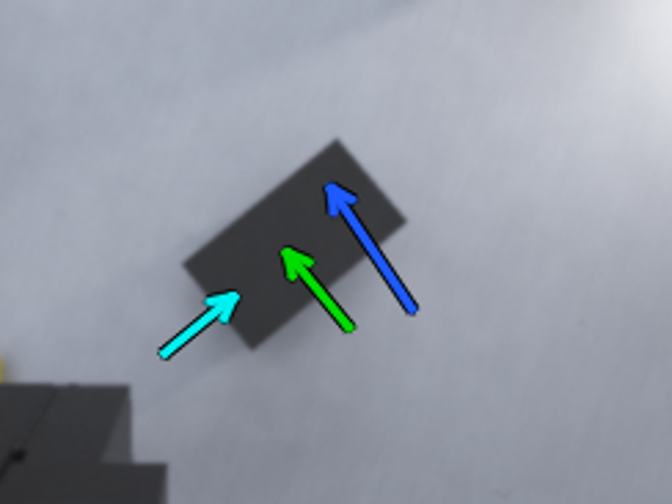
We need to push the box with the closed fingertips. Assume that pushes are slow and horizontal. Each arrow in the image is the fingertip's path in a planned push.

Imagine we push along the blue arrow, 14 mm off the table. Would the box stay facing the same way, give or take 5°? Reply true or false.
false
